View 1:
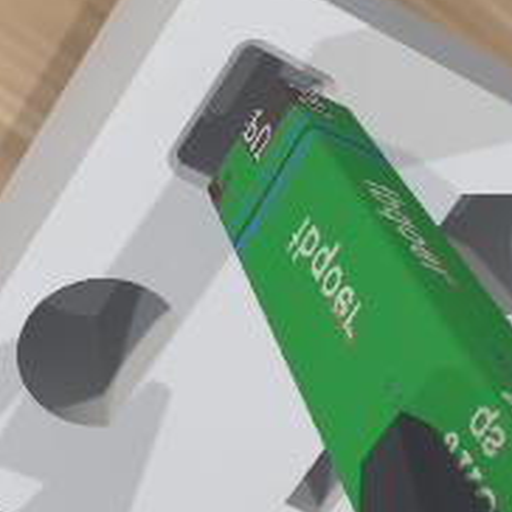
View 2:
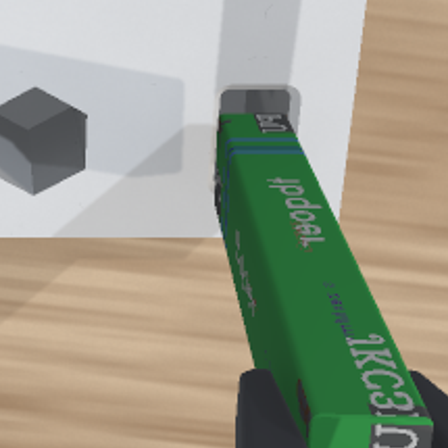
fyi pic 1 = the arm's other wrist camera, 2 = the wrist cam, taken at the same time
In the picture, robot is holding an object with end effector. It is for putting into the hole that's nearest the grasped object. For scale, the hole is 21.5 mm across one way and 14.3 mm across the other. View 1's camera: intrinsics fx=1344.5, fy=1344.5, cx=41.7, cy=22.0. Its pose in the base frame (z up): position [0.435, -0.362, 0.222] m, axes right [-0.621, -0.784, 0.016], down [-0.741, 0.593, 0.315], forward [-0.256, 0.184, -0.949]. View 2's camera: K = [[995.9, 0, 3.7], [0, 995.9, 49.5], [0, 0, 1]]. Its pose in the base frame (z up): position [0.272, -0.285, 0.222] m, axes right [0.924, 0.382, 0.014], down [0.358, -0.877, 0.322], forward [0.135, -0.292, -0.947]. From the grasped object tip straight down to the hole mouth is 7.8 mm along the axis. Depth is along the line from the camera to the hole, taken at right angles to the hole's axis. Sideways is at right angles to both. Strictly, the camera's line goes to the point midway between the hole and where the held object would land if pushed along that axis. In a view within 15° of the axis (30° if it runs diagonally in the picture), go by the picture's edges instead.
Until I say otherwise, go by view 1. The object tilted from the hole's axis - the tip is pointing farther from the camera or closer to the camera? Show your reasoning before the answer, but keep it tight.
If it were straight, the object would be seen about 26° from end-on
It's seen about 31° from end-on
Its rear end leans 31 - 26 = 5° farther from the camera, so its tip points closer to the camera
Answer: closer
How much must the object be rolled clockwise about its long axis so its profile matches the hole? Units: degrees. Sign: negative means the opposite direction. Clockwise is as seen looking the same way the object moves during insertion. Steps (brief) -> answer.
Across its tip, its midline runs from [242, 209] to [314, 92]
Matched to the hole, that would run from [240, 208] to [317, 93]
So it's rolled about 2° counterclockwise
Answer: +2
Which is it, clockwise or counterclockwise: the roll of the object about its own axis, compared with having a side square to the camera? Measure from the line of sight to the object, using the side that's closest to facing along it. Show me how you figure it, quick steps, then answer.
Across its tip, its midline runs from [242, 209] to [314, 92]
Square to the camera, that would run from [216, 186] to [340, 115]
So it's rolled about 32° counterclockwise
Answer: counterclockwise
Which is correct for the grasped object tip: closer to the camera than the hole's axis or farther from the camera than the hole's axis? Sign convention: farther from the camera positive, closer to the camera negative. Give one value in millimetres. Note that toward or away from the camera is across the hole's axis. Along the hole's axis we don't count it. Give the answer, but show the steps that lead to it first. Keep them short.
View 1: tip at [278, 151], hole at [251, 126]
View 2: tip at [250, 161], hole at [253, 141]
Let g be the gap along the axis, d the offset away from view 1's camera, and s the offset to the right in view 1
s ≈ 2.1 mm
In view 1 it looks 4.7 mm out along the axis: 0.42 g + 0.91 d - 0.01 s = 4.7
In view 2 it looks 3.0 mm out along the axis: 0.47 g - 0.83 d + 0.31 s = 3.0
Solving: g = 7.8 mm, d = 1.6 mm
Answer: +1.6
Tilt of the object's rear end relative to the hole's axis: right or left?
right
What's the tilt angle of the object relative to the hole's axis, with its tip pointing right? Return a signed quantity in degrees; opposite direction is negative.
-3
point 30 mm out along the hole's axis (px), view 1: [290, 217]
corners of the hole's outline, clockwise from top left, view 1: [249, 45], [331, 89], [253, 204], [174, 162]
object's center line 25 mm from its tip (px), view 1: [330, 239]
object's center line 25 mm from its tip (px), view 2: [271, 223]
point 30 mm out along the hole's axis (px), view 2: [296, 212]
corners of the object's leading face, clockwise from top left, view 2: [217, 112], [288, 112], [282, 208], [214, 208]
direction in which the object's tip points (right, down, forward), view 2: [0.08, -0.32, 0.94]
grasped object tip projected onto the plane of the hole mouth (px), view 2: [240, 145]
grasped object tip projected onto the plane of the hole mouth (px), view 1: [268, 130]
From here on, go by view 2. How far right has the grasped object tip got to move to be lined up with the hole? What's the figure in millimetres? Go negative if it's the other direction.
+2.5
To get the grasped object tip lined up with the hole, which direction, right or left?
right
